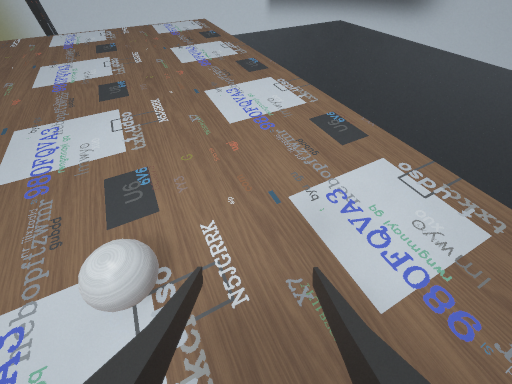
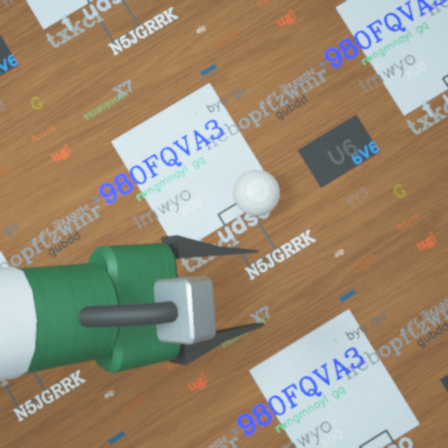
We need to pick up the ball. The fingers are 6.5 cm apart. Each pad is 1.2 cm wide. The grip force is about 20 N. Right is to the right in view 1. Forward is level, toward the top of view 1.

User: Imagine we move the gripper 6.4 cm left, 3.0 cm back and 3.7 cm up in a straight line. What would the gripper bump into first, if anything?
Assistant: Nothing
